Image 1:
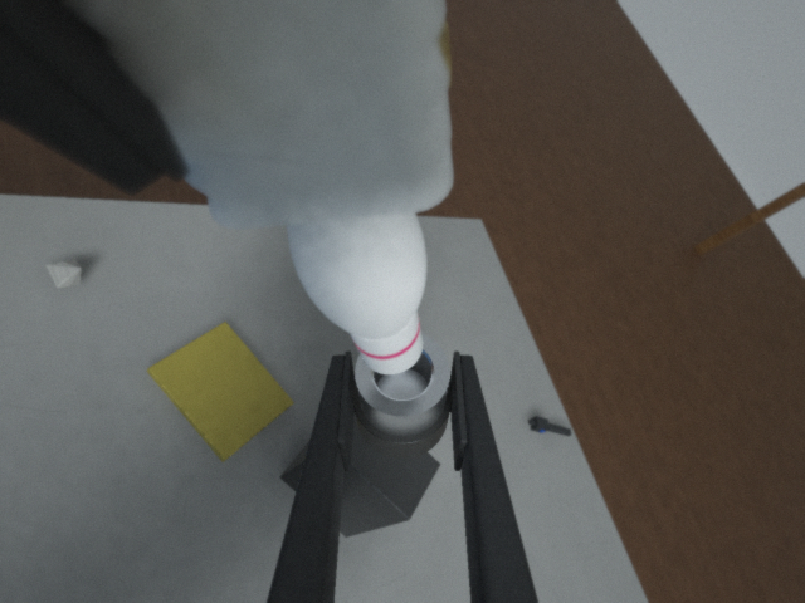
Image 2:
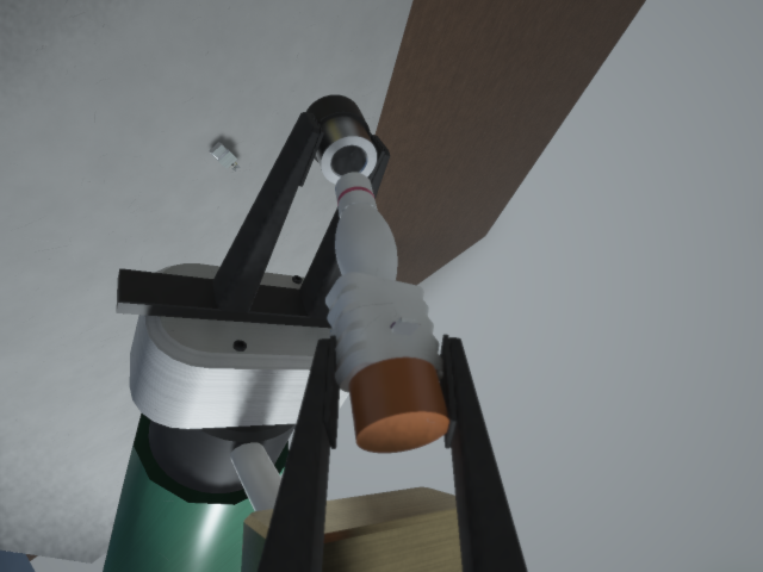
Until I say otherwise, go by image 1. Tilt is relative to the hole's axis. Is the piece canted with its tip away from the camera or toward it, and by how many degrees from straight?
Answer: Tip away from the camera, 3°
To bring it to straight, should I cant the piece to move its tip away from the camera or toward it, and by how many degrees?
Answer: Tip toward the camera, 3°
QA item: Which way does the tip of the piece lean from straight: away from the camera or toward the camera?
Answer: The tip leans 3° away from the camera.
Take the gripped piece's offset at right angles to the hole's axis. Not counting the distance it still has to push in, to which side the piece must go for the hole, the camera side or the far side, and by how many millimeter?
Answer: To the far side, 0.9 mm.
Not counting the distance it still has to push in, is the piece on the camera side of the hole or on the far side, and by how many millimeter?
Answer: On the camera side, 0.9 mm.
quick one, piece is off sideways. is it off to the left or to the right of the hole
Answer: to the left
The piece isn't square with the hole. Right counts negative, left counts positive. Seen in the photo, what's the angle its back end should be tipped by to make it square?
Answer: -7°
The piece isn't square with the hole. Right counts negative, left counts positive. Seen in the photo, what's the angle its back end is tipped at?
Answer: 7°
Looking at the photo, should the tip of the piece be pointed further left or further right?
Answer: It should be pointed further left.
